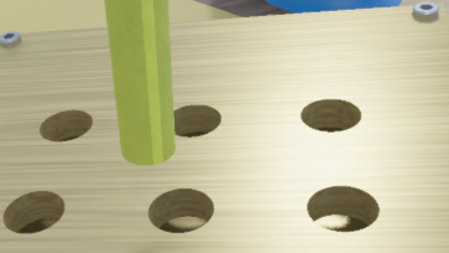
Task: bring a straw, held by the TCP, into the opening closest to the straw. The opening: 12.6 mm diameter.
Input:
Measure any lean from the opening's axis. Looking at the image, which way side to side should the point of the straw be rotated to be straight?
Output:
Right

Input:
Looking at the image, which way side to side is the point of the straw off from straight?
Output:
Left

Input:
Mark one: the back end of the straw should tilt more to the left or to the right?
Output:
left

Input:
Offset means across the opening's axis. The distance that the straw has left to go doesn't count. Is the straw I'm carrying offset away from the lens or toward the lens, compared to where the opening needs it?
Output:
It's offset away from the lens.

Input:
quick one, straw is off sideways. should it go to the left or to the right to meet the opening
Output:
to the right
